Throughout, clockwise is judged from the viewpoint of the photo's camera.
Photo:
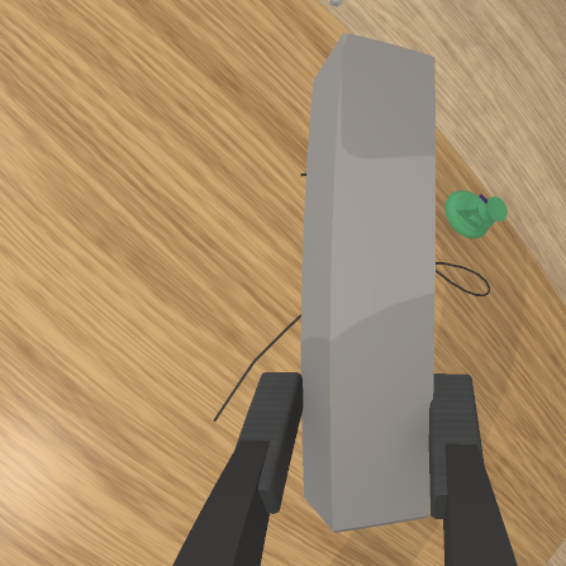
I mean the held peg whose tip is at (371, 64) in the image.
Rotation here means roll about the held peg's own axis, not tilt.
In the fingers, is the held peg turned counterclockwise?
No

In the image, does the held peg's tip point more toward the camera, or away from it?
Away
